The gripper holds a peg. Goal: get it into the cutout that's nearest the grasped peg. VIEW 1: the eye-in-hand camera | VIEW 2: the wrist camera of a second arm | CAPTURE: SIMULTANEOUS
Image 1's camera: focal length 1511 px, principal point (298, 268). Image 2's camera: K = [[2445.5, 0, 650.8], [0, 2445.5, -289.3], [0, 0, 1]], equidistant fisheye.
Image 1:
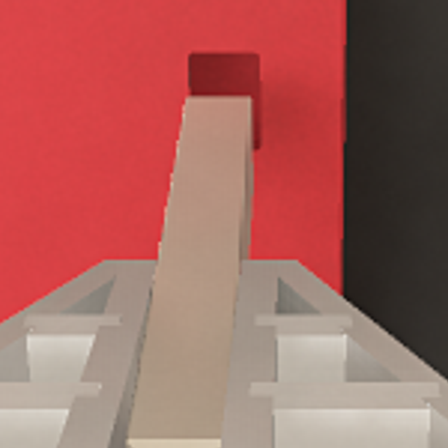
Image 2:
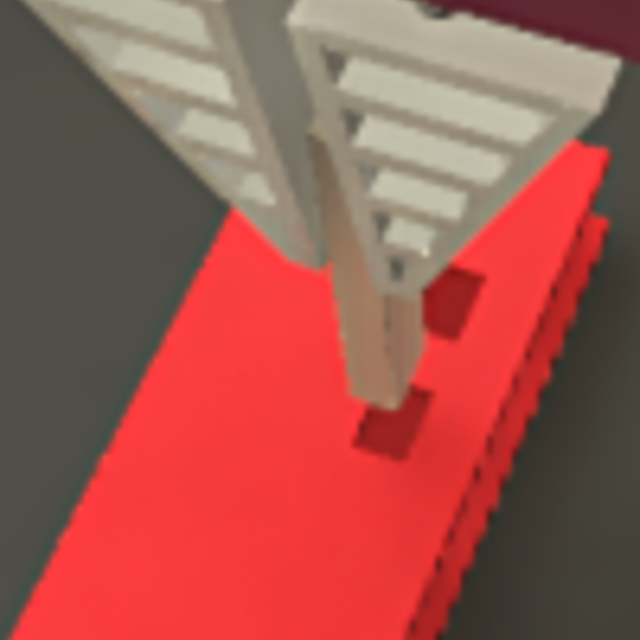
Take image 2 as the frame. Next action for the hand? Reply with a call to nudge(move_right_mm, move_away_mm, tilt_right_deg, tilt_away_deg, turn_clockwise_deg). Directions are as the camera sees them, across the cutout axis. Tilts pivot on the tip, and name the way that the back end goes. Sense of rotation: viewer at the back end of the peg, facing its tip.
nudge(-0.2, -0.4, 0, 0, 0)
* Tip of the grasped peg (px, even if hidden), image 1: (220, 142)
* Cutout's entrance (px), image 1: (225, 102)
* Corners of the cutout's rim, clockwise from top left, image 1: (187, 51), (260, 51), (261, 151), (191, 151)
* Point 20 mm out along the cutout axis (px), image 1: (216, 182)
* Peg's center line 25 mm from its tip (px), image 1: (206, 261)
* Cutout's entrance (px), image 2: (393, 419)
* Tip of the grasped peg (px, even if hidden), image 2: (388, 373)
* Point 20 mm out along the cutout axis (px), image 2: (382, 343)
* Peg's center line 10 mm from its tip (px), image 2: (383, 333)
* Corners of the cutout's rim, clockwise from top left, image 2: (382, 375), (436, 392), (404, 464), (349, 446)
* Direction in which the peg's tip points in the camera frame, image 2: [-0.02, 0.70, 0.71]
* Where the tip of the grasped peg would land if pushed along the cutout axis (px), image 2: (394, 416)
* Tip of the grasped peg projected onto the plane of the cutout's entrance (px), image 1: (225, 98)
